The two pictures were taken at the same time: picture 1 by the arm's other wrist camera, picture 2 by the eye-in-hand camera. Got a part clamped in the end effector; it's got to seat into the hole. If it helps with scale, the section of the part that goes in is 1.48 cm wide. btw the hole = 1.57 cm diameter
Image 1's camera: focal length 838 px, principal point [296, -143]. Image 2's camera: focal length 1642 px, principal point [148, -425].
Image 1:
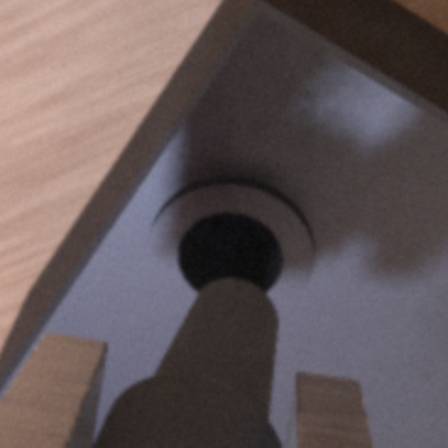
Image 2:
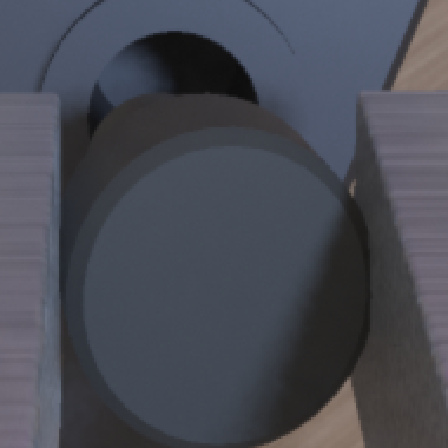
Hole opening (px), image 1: [230, 258]
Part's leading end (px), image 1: [235, 317]
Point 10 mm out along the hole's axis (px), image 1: [221, 311]
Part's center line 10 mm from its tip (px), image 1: [216, 378]
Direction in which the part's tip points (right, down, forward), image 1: [0.16, -0.21, 0.96]
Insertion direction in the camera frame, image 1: [0.04, -0.24, 0.97]
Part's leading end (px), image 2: [155, 164]
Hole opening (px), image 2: [174, 119]
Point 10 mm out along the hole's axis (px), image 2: [178, 147]
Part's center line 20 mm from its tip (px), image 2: [198, 241]
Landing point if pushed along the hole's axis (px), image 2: [152, 129]
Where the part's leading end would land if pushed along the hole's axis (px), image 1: [244, 255]
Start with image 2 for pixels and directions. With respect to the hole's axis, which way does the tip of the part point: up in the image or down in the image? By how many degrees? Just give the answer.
1 deg up
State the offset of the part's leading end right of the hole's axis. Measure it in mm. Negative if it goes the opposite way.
-1.9
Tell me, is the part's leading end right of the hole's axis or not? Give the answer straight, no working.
No
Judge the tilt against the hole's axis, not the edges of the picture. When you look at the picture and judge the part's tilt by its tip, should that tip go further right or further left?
The tip should go further right.
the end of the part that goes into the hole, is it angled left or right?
left
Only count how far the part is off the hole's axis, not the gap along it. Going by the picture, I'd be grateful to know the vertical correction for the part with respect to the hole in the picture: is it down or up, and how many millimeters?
Up, 0.9 mm
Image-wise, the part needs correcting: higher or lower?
Higher
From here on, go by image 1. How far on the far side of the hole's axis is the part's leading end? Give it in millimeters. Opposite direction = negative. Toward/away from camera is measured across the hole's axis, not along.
-0.9
